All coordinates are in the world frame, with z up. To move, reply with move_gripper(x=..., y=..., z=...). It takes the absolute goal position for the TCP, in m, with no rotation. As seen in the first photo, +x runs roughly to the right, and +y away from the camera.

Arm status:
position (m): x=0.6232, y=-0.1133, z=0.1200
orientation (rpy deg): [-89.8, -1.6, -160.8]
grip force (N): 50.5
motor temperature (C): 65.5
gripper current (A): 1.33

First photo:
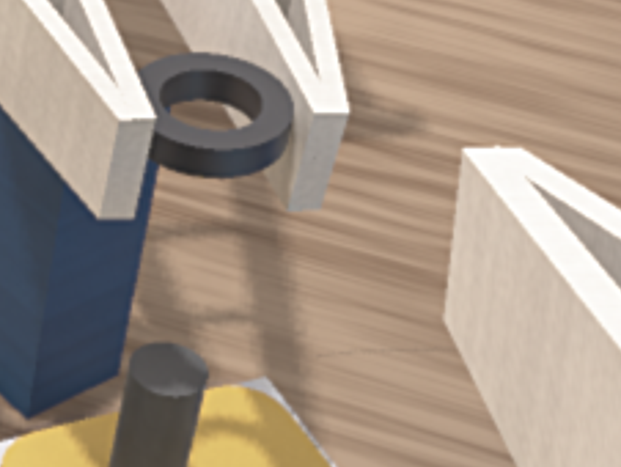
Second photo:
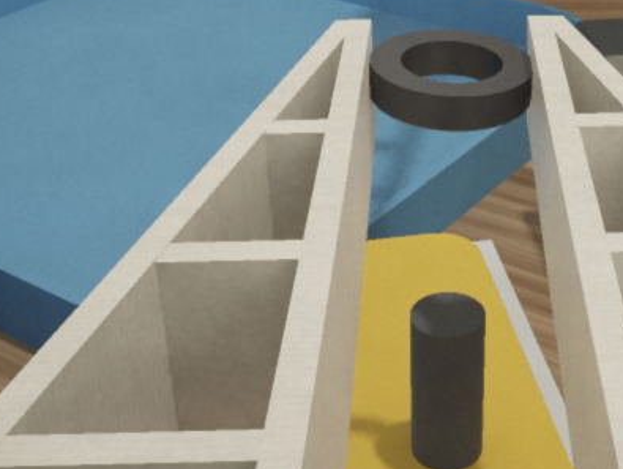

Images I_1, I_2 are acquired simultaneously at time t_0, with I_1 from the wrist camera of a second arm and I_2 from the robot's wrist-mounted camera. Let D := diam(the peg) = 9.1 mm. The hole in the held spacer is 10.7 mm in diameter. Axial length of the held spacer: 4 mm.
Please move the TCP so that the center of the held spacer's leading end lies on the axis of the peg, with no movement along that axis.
move_gripper(x=0.6243, y=-0.1166, z=0.1200)
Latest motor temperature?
65.5 C
